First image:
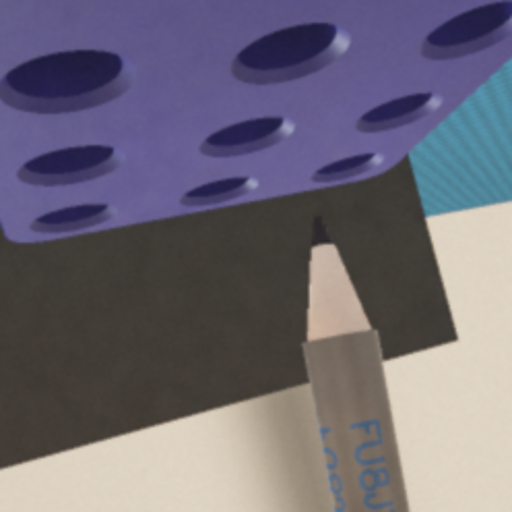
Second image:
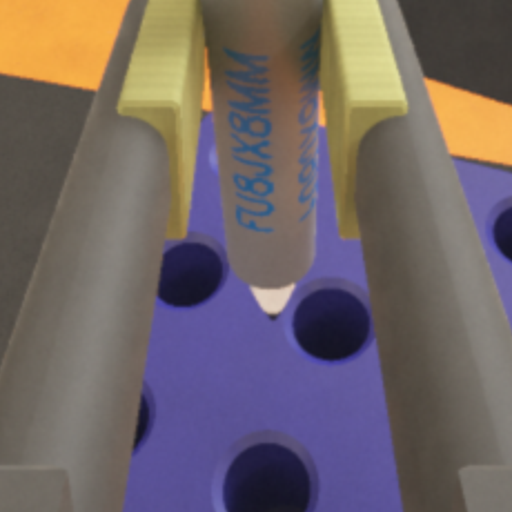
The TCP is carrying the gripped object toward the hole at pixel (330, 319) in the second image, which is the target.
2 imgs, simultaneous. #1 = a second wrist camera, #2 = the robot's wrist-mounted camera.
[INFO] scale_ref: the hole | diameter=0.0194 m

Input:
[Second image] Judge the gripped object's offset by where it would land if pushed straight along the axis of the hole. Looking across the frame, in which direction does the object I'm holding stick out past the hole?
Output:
To the left.
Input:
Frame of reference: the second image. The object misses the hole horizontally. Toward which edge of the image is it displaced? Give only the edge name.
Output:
left
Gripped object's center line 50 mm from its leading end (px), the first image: (358, 435)
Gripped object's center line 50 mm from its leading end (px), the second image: (268, 179)
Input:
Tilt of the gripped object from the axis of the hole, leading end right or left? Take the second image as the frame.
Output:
Left
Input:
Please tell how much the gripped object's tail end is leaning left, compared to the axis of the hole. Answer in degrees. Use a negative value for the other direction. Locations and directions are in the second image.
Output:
-5
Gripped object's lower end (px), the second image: (273, 317)
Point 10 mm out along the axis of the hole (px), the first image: (259, 179)
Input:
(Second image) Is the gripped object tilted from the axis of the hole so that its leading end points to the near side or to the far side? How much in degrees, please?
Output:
Far side, 1°
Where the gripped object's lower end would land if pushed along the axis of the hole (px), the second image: (284, 367)
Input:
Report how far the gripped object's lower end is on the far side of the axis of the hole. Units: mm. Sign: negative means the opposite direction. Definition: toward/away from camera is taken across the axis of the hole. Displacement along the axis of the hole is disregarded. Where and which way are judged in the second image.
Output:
-10.1
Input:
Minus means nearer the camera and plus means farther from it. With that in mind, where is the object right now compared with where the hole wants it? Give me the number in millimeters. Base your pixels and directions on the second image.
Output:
-10.1 mm
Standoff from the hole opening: 24.7 mm
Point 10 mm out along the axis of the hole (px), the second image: (327, 299)
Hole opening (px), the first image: (247, 138)
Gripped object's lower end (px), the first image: (317, 216)
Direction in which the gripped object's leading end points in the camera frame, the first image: [-0.18, -0.98, -0.07]
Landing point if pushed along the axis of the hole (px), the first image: (286, 107)
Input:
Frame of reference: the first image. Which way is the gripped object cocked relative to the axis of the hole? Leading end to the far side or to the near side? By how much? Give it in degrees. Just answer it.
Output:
0°
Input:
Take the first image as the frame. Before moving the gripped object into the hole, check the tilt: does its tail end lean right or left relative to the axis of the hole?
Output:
Left
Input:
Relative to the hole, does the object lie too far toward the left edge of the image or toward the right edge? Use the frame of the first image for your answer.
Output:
It lies too far toward the right edge.
